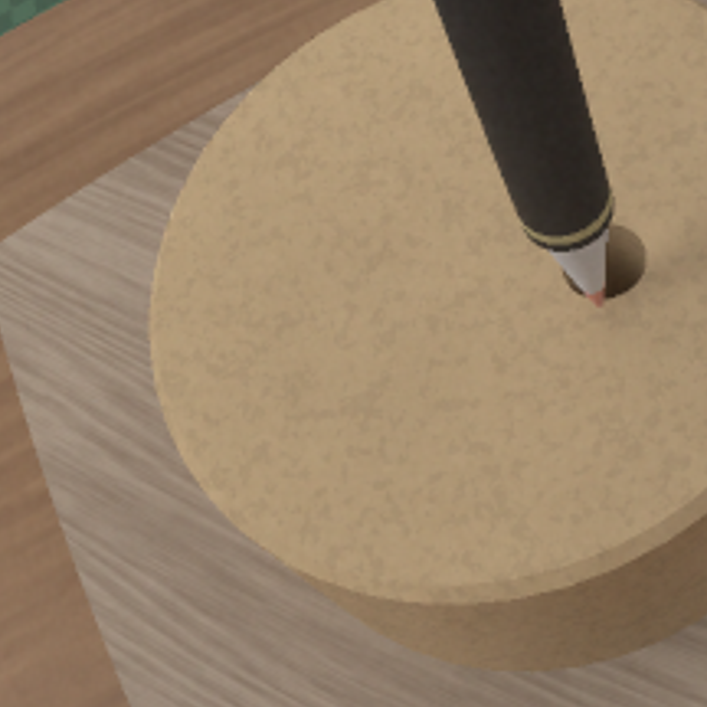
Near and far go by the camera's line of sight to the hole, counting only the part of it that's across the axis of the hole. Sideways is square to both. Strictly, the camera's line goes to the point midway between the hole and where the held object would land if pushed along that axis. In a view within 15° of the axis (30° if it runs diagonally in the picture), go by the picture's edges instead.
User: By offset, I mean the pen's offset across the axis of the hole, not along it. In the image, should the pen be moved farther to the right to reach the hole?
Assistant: Yes
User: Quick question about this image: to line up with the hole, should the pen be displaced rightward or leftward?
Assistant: It should be displaced rightward.
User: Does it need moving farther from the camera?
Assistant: Yes.
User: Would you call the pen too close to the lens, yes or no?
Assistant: Yes
